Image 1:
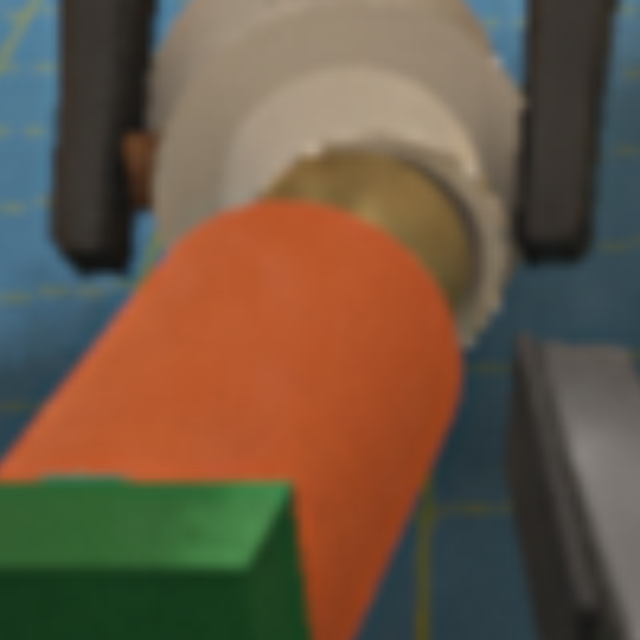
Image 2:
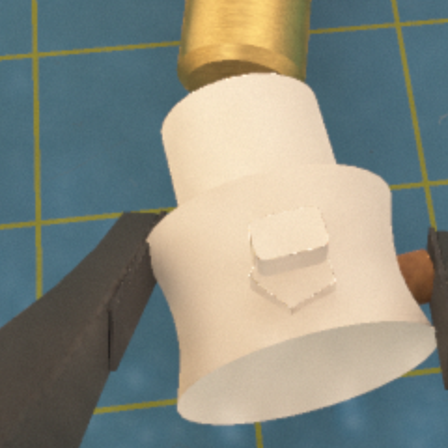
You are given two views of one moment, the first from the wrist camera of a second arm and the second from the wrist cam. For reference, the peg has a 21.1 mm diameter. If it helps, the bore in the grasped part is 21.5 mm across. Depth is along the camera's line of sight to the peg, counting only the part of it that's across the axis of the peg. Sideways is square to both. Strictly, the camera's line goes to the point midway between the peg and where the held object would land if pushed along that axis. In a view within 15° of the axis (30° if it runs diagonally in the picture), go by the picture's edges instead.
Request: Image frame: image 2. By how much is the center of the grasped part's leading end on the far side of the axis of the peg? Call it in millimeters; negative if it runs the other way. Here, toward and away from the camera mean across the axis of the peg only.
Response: 3

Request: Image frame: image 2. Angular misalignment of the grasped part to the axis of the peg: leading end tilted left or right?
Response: left

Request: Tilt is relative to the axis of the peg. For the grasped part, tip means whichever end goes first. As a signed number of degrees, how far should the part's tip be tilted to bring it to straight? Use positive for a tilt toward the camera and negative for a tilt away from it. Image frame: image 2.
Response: +4.0°

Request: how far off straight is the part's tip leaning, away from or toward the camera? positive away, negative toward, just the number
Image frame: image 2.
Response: +4.0°
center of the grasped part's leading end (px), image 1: (372, 263)
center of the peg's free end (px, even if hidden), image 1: (361, 251)
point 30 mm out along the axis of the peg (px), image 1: (422, 149)
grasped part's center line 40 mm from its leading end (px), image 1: (330, 131)
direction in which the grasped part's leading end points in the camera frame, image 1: [0.10, 0.39, -0.91]
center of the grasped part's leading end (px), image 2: (239, 119)
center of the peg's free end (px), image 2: (240, 88)
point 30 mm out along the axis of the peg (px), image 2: (223, 258)
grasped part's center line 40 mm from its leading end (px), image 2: (301, 342)
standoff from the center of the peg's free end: 4 mm
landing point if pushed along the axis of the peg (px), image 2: (242, 97)
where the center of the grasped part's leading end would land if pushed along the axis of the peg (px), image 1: (362, 279)
